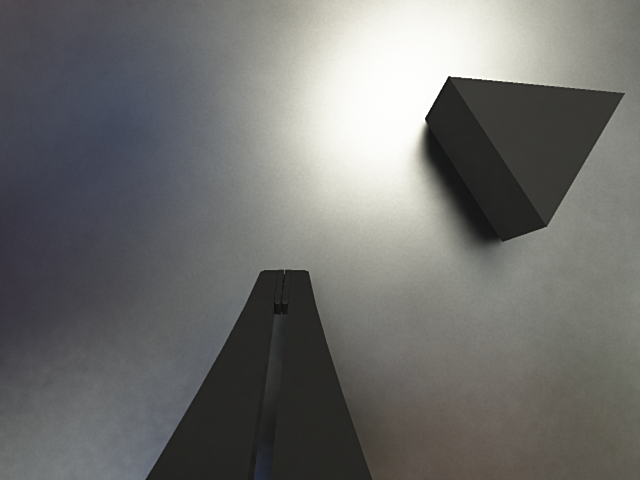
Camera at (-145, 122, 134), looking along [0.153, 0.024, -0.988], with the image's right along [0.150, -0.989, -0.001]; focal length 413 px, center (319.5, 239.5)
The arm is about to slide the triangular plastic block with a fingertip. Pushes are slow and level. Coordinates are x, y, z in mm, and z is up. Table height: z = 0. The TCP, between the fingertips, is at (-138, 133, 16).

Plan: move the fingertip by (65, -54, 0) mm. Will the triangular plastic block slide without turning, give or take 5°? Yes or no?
No

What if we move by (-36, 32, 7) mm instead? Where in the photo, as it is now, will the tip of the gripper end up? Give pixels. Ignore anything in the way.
(139, 391)
